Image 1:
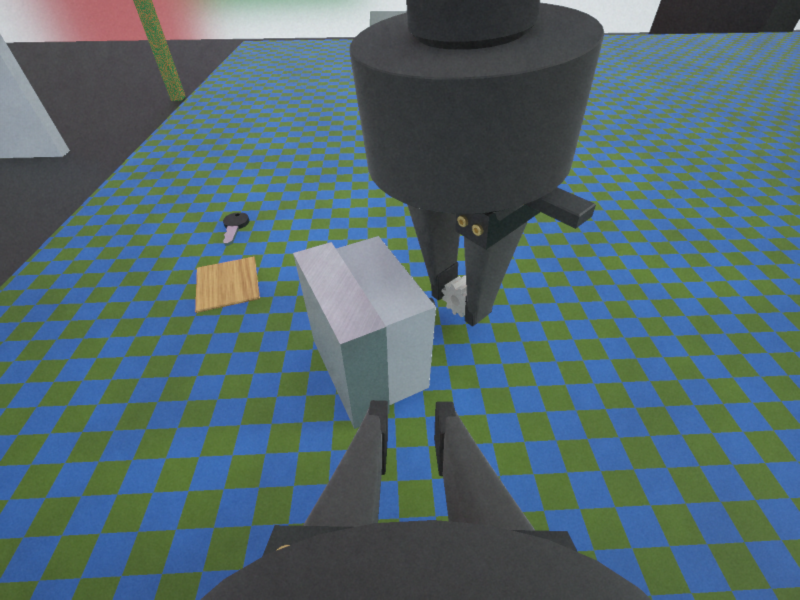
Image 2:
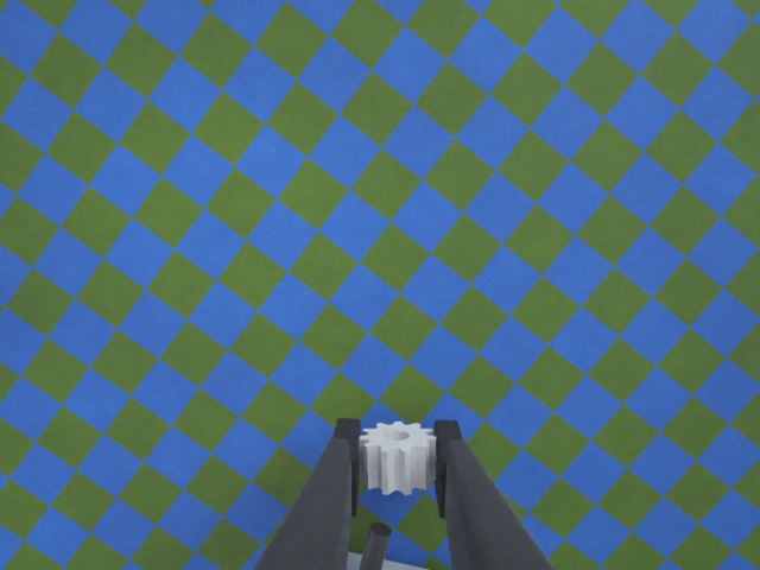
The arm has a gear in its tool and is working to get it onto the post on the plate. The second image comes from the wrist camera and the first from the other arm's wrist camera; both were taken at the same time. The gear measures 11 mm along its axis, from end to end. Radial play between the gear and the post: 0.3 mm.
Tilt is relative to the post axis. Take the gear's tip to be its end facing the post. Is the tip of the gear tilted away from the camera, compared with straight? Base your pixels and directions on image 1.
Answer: No

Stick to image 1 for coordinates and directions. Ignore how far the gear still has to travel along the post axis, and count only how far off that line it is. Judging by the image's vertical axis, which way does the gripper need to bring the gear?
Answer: Up

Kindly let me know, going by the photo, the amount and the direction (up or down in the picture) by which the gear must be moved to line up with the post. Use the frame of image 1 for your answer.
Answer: Up, 3.4 mm

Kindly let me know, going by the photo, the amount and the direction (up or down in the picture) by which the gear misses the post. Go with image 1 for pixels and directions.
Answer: Down, 3.4 mm

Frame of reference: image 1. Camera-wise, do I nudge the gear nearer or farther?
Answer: nearer

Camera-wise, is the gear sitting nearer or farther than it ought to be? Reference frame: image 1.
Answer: farther

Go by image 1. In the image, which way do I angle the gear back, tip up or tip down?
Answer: Tip up

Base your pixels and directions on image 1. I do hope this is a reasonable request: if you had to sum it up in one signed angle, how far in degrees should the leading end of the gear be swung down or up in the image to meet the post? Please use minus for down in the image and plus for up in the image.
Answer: +10°
